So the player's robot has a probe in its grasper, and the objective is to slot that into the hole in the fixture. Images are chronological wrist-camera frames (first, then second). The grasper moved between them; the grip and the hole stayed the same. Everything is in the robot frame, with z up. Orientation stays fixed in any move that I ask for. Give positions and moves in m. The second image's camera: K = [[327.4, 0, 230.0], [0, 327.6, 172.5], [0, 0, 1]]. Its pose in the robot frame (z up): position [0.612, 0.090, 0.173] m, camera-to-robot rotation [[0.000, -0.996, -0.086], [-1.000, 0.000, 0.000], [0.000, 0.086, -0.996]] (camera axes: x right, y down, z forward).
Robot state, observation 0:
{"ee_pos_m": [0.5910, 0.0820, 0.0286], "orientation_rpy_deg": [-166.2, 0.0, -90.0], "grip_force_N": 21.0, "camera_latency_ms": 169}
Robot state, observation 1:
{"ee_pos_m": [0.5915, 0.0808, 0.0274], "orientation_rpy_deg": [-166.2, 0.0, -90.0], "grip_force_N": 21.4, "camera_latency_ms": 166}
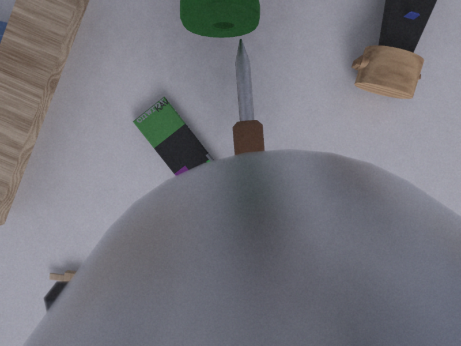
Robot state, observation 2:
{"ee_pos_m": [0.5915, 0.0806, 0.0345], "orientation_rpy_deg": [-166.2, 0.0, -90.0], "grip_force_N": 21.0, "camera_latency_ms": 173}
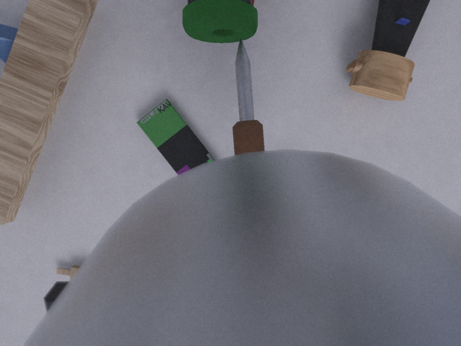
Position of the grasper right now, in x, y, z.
[0.5915, 0.0806, 0.0345]

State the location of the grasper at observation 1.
[0.5915, 0.0808, 0.0274]
